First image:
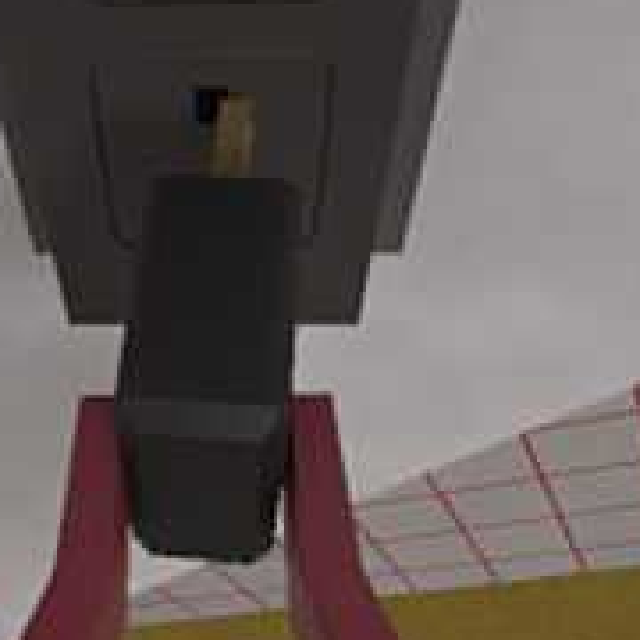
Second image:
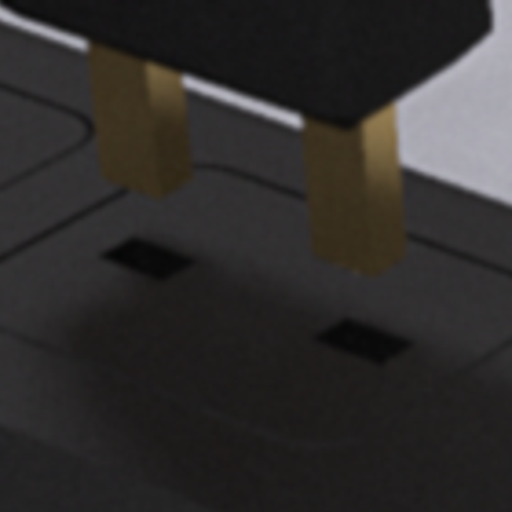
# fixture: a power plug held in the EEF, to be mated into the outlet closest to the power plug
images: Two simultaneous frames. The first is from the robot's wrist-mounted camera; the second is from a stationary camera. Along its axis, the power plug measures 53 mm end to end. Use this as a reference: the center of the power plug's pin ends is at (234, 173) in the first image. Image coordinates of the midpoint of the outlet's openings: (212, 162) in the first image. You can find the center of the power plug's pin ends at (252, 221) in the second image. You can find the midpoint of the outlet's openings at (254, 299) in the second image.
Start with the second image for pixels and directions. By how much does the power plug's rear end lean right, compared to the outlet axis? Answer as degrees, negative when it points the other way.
-3
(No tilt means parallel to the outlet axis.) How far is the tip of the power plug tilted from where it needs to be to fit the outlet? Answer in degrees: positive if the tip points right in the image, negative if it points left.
+3°
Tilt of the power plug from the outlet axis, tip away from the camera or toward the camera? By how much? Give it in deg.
away, 2°
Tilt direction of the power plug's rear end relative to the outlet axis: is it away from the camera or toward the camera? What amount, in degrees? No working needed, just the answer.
toward, 2°
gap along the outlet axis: 5 mm
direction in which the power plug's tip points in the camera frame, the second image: [0.01, 0.80, 0.60]
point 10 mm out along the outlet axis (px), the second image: (251, 186)
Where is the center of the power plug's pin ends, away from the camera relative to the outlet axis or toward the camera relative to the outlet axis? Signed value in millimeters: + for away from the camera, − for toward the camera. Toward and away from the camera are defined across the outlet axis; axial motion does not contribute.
+4
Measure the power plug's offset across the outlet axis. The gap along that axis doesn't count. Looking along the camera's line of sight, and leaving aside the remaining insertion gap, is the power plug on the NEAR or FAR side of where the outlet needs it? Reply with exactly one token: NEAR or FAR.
FAR
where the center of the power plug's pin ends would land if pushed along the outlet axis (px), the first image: (235, 148)
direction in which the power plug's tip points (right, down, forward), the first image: [0.12, -0.88, 0.46]
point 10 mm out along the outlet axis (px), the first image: (211, 216)
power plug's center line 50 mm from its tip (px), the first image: (201, 484)
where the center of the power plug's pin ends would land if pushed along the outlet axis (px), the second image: (253, 273)
